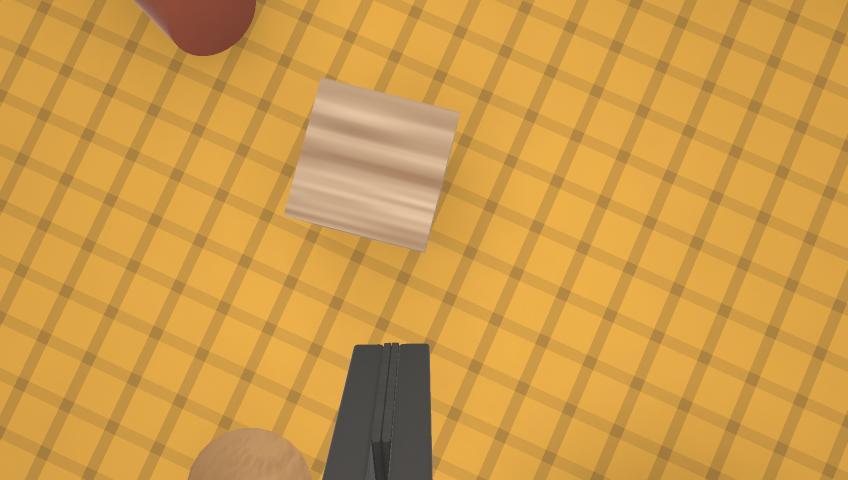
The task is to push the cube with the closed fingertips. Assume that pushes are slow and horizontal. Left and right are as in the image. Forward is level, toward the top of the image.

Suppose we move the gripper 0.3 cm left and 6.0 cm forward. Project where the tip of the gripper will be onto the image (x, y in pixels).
(384, 154)

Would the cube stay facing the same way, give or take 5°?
No

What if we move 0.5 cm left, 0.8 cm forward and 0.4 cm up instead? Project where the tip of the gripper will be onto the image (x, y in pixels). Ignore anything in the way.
(372, 340)

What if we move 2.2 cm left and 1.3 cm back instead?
(314, 412)
